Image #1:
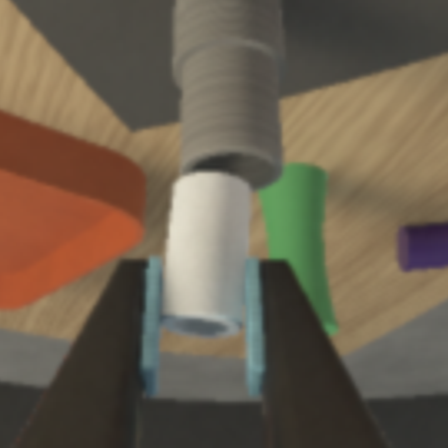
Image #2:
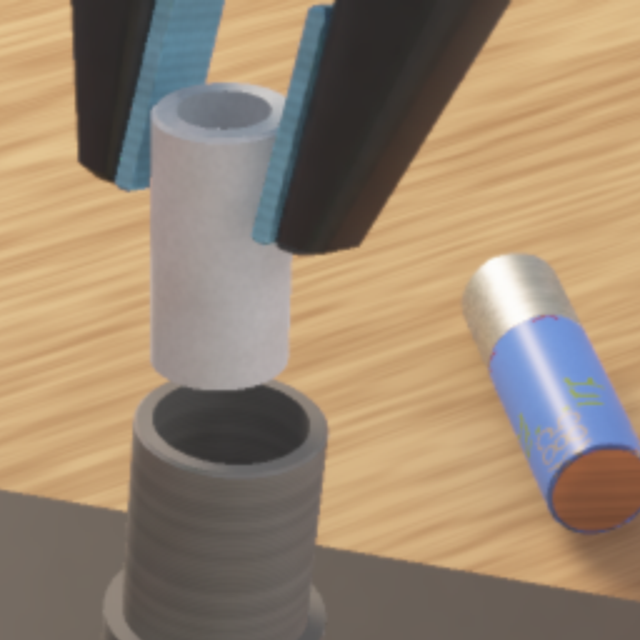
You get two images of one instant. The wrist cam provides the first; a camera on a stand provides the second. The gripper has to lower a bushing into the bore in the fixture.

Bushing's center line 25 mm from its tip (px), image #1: (201, 313)
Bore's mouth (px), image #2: (231, 421)
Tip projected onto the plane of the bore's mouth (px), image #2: (215, 398)

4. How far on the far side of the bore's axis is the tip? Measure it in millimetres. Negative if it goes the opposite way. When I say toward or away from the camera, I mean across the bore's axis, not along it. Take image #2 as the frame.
4.2

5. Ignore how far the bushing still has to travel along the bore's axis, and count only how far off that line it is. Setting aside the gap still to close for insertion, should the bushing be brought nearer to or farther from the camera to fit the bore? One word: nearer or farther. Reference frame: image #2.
nearer
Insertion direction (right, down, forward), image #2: [0.00, 0.78, 0.63]

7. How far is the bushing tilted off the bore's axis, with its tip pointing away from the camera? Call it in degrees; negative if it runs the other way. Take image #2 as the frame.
-3

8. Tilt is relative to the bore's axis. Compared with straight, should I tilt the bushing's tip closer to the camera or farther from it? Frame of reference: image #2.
Farther from the camera.
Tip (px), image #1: (212, 190)
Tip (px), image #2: (218, 357)
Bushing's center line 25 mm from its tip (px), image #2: (223, 133)
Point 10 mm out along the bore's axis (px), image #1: (233, 219)
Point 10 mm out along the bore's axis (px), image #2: (238, 338)
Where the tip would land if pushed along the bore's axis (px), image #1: (212, 167)

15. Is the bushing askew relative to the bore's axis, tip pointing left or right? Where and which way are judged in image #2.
Right
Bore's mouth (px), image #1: (232, 173)

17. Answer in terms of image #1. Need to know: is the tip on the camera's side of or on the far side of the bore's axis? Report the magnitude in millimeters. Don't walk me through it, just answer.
Camera's side, 2.7 mm
